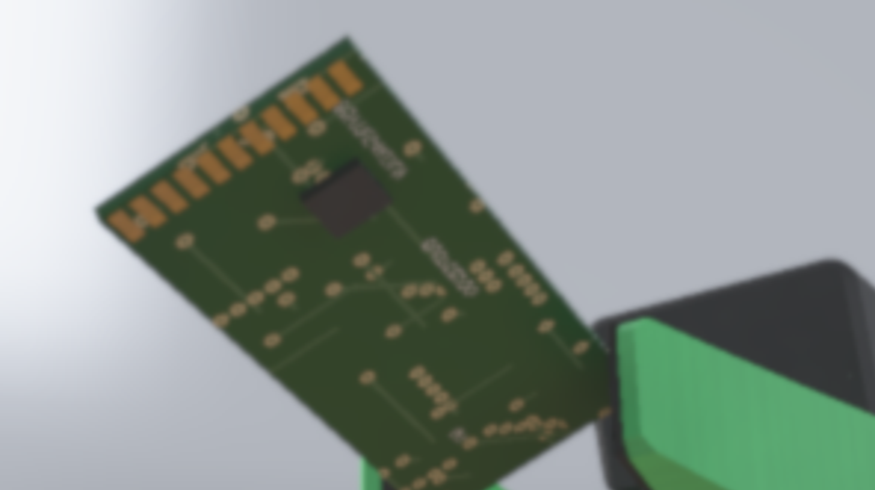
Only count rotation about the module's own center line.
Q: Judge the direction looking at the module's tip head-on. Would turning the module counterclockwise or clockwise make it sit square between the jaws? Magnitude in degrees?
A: 21.3° clockwise
